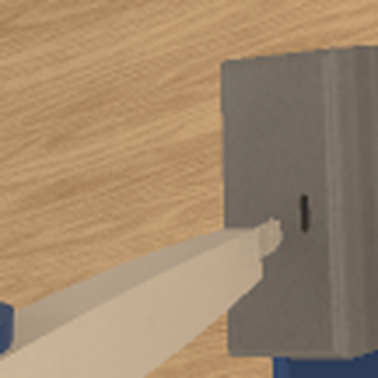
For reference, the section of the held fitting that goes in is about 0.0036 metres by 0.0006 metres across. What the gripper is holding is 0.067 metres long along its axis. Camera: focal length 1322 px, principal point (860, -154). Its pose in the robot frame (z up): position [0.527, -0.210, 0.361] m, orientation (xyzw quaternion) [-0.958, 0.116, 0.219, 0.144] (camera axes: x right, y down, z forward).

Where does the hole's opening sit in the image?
(304, 213)

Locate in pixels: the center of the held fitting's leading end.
(279, 231)

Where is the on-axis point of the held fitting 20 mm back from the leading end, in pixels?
(158, 301)

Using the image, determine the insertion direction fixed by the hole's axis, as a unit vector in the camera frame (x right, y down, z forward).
[0.45, 0.09, 0.89]

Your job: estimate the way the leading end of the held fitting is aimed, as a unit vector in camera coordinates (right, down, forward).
[0.16, -0.06, 0.99]

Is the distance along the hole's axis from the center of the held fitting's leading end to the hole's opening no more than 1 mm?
yes

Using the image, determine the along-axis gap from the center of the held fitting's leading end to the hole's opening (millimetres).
0 mm

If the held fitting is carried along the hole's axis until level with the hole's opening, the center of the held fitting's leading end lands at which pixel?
(281, 230)

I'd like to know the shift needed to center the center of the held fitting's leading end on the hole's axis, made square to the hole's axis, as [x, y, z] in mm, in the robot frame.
[3.9, 1.2, 0.3]

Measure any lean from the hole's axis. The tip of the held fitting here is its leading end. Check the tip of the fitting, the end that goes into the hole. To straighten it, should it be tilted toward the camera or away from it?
Toward the camera

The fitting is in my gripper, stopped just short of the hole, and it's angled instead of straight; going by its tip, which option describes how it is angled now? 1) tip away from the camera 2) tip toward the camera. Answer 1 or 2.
1

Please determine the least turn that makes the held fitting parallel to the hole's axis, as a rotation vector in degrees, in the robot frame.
[-13, -14, -2]

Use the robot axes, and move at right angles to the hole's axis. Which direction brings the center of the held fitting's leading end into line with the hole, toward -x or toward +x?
+x

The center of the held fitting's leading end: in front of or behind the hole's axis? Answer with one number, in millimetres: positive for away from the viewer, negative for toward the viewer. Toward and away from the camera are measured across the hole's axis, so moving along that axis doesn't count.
4

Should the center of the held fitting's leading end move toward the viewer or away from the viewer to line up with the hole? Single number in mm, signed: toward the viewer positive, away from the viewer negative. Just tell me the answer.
4

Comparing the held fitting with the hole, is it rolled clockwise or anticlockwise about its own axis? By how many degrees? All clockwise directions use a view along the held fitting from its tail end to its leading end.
Hard to tell from this view: somewhere between 17° clockwise and 19° anticlockwise. I'd look again from closer, or from another side.

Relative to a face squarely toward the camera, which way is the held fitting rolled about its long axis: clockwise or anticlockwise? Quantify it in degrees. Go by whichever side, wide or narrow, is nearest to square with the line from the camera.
Hard to tell from this view: probably between 56° clockwise and 19° clockwise. A closer look or another angle would help.

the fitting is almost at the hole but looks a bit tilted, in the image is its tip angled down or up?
its tip is angled up.

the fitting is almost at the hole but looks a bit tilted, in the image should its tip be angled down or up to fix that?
its tip should be angled down.
